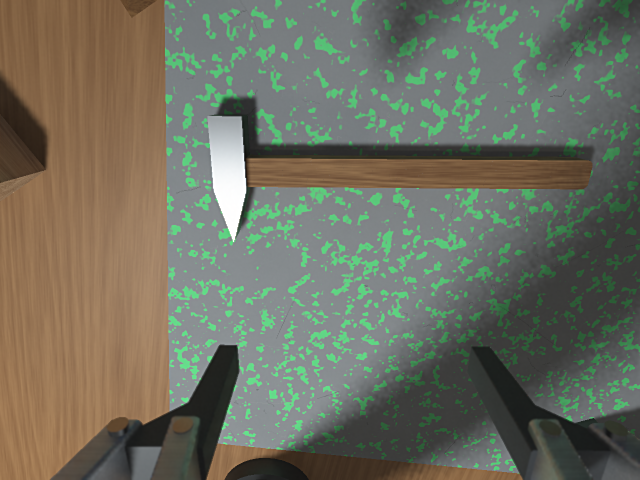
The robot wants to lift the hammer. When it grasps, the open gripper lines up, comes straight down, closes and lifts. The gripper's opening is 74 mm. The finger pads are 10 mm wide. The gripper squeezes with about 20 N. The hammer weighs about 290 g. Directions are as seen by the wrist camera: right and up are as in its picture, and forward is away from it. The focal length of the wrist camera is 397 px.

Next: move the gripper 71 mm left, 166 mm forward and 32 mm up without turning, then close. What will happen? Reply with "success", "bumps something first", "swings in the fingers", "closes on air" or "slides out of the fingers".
closes on air

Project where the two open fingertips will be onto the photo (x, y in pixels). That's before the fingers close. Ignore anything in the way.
(188, 247) and (288, 248)

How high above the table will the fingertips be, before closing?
12 mm
